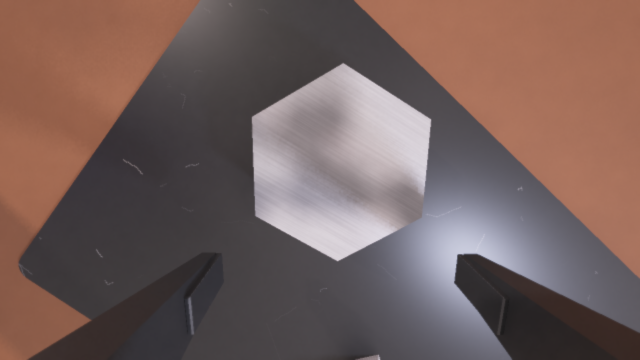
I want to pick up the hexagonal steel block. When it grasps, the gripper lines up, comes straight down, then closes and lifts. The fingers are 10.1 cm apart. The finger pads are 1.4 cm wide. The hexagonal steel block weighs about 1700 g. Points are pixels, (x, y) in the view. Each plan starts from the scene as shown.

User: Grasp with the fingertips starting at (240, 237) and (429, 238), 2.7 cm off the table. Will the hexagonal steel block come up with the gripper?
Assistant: No

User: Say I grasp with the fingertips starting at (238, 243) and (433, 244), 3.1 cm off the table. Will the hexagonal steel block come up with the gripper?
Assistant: No
